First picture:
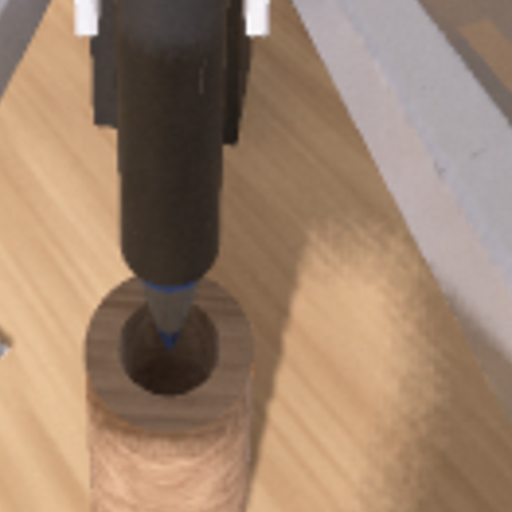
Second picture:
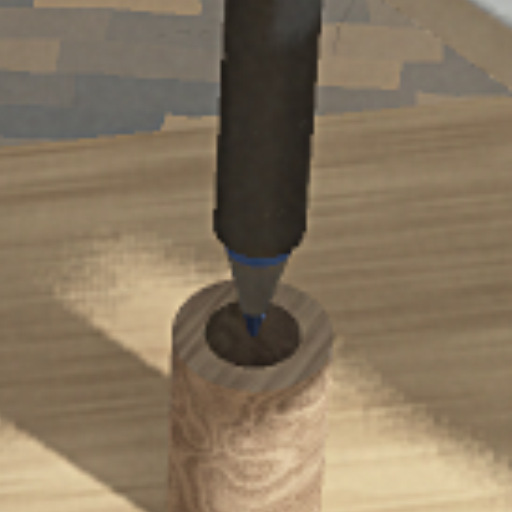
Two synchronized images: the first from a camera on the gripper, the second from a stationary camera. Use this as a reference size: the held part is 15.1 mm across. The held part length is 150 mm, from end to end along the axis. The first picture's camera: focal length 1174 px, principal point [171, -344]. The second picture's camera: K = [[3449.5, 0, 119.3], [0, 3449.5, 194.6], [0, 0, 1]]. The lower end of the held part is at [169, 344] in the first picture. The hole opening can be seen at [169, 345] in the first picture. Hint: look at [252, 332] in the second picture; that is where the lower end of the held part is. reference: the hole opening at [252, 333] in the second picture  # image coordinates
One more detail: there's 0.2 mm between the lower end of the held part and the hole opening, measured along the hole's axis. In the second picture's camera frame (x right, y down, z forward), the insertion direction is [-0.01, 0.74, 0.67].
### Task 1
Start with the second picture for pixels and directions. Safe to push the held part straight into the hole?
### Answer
Yes. It's lined up and straight, so guide it straight in.
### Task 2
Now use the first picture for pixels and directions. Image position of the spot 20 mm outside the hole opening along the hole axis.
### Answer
[169, 260]
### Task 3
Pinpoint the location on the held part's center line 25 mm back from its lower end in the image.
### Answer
[169, 237]
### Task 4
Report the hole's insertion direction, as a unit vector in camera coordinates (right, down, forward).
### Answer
[0.00, 0.90, 0.43]
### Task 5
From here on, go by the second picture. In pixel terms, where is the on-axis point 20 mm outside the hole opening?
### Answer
[257, 246]
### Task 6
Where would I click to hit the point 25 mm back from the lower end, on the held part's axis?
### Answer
[259, 223]
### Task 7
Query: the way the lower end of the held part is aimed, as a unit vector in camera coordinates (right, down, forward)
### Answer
[-0.02, 0.74, 0.67]
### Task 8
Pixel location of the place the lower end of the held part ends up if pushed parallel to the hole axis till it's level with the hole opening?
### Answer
[252, 333]
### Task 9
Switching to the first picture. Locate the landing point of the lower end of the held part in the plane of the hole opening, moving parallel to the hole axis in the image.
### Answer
[169, 345]
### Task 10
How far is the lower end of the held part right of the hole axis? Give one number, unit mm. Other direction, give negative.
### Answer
0
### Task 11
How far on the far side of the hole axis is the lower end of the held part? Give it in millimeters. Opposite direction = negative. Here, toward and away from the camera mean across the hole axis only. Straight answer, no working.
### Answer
0
